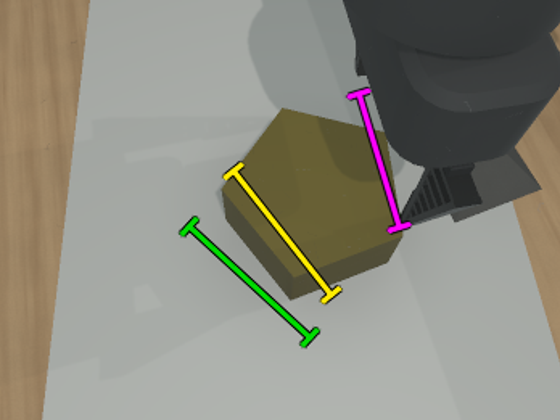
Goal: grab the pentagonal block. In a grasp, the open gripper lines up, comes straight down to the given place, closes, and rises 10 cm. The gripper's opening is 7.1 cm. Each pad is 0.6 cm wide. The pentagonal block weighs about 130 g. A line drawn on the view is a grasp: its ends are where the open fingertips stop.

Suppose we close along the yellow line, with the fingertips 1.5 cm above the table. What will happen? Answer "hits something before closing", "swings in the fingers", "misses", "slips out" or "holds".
holds
